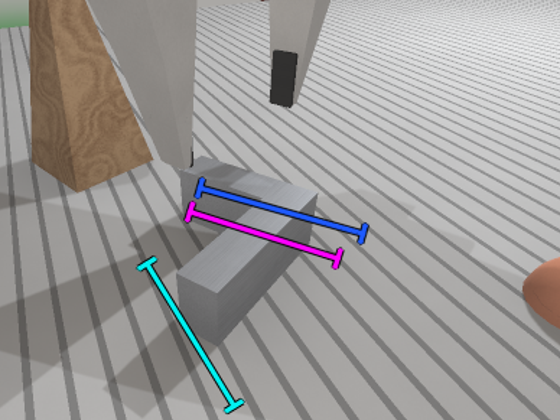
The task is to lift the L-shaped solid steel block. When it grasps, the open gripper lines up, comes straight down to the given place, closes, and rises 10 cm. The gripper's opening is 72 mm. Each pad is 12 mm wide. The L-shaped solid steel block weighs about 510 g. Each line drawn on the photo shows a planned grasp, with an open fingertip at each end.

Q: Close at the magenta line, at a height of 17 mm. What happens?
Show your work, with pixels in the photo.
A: Open fingertips: [190, 211] and [337, 258]
Way in: clear.
The fingers overlap it by 12 mm from their tips.
Width at the pads: 18 mm
Once gripped, the pads press on it head-on.
Weight: about 510 g
Center of mass: [243, 232], 12 mm horizontally from the middle of where it's gripped
The pads can hold that.
Answer: It's held firmly, and lifts cleanly.
